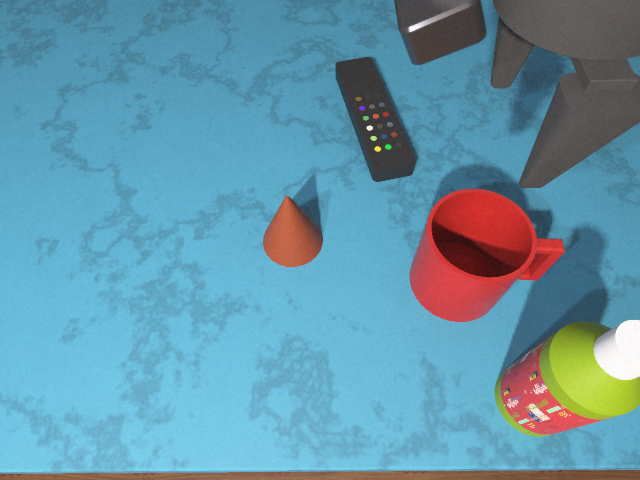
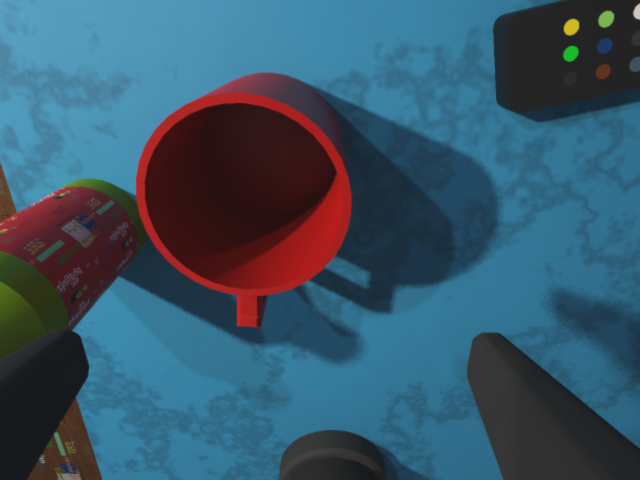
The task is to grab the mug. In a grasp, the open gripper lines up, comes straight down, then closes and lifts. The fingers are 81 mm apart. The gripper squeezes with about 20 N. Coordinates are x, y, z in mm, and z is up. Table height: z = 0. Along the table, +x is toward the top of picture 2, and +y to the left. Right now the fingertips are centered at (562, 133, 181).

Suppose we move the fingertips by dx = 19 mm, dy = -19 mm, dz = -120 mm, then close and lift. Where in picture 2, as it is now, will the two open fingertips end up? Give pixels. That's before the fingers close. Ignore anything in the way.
(254, 136) and (437, 137)

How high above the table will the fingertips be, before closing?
60 mm

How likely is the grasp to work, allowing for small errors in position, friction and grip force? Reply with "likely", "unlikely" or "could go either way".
likely

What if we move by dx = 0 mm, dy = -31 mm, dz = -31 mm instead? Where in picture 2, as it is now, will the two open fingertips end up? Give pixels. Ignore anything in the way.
(254, 278) and (550, 280)

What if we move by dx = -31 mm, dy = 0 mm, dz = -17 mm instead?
(142, 398) and (433, 401)
